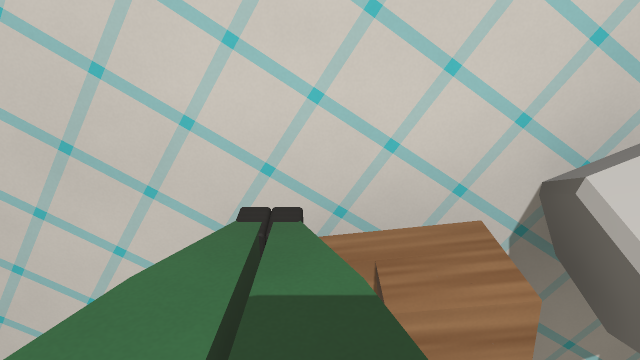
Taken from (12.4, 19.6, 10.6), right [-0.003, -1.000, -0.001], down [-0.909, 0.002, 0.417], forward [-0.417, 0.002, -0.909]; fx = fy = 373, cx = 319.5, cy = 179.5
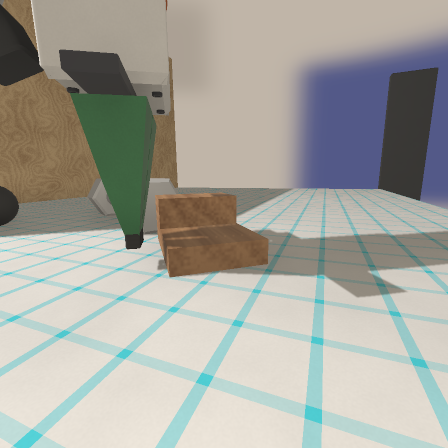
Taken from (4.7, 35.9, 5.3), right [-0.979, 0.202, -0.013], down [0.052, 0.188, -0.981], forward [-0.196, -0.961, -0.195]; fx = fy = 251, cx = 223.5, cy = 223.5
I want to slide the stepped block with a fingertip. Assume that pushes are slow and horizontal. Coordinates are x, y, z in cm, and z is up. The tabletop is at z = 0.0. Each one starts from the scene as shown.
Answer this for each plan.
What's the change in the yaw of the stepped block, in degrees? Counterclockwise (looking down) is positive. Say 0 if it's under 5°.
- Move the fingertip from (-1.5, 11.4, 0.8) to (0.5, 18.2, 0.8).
-7
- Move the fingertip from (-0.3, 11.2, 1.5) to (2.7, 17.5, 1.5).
-13
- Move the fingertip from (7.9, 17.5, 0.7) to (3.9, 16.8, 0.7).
-11
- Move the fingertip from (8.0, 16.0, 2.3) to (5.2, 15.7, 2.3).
-9
